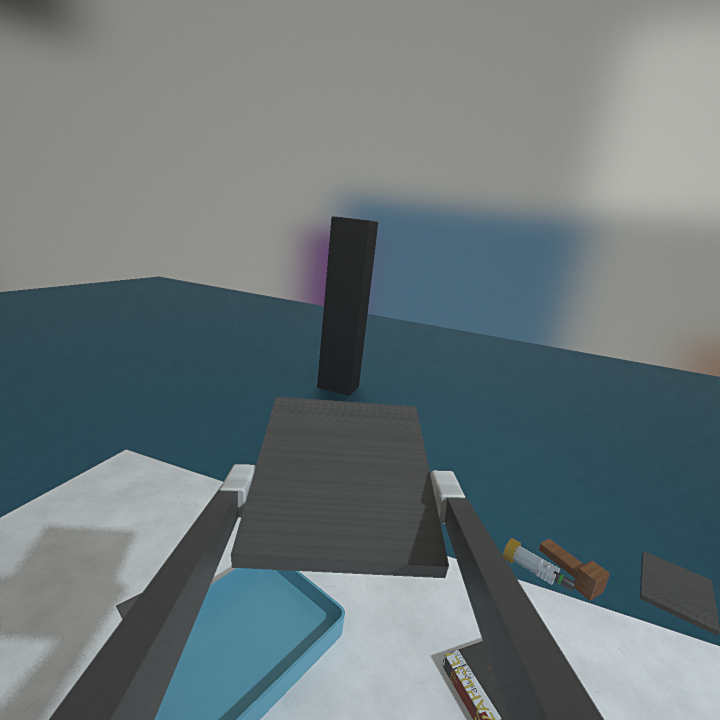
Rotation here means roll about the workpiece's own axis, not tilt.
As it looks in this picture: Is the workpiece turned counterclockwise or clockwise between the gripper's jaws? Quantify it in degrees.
3° clockwise
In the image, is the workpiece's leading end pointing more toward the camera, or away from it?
away
